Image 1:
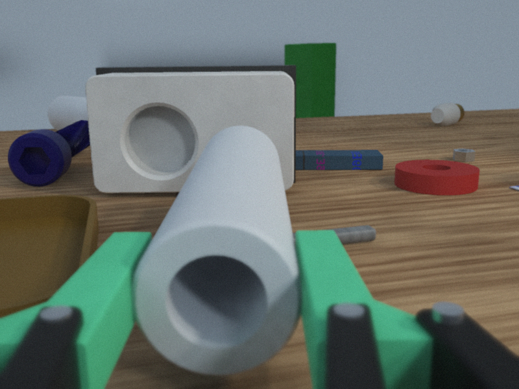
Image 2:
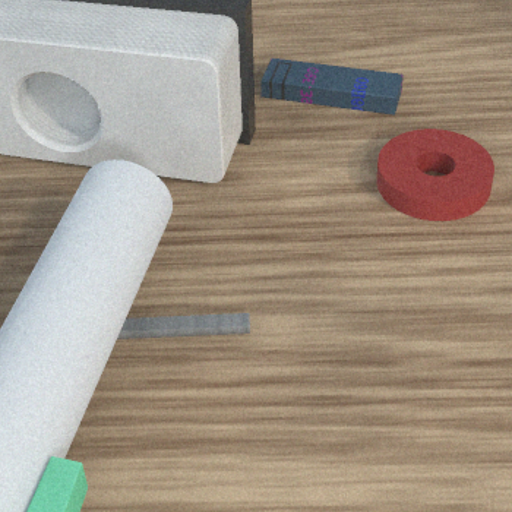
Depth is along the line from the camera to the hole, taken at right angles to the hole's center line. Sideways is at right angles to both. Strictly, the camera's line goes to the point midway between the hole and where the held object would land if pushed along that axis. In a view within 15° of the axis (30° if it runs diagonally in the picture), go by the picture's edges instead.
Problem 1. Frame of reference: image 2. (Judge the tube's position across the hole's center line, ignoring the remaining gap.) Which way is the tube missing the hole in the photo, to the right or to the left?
It's missing it to the right.
